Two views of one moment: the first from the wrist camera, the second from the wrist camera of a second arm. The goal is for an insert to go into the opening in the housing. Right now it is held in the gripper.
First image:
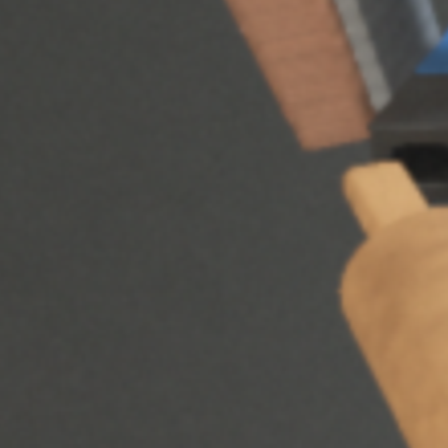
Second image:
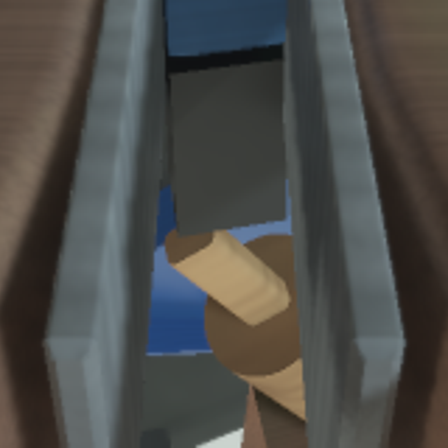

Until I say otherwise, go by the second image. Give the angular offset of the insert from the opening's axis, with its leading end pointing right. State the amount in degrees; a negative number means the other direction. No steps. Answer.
-26.1
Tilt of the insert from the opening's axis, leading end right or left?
Left
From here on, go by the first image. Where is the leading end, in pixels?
[373, 180]
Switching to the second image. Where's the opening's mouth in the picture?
[225, 196]
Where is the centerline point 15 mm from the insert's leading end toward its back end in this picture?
[260, 297]
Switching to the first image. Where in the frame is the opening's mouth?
[424, 165]
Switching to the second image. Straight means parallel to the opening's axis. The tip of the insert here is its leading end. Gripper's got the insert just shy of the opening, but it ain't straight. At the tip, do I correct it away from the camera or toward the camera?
Away
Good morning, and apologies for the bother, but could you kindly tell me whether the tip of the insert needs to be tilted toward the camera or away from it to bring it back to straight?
Away
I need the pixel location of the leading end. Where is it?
[188, 238]
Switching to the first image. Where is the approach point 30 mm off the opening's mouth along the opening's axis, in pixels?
[323, 315]
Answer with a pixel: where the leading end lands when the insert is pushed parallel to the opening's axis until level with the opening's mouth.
[385, 164]
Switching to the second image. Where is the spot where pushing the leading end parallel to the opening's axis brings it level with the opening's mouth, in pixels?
[187, 204]
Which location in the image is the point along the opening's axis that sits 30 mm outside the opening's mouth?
[229, 419]
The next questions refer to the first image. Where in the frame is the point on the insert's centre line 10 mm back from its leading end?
[409, 239]
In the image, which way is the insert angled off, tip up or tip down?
Tip up
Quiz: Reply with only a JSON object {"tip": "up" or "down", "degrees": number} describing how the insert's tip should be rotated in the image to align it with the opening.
{"tip": "down", "degrees": 10.4}
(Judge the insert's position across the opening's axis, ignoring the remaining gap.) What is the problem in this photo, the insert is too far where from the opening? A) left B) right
A
